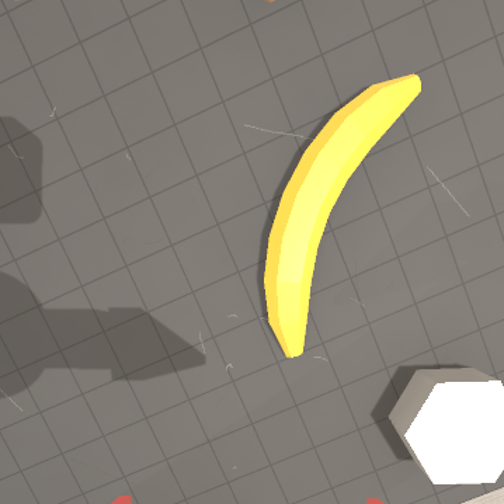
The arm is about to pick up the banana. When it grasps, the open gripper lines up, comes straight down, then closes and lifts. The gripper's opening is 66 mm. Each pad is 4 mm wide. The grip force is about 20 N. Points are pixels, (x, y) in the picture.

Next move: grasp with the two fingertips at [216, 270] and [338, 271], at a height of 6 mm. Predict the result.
It's held firmly, and lifts cleanly.
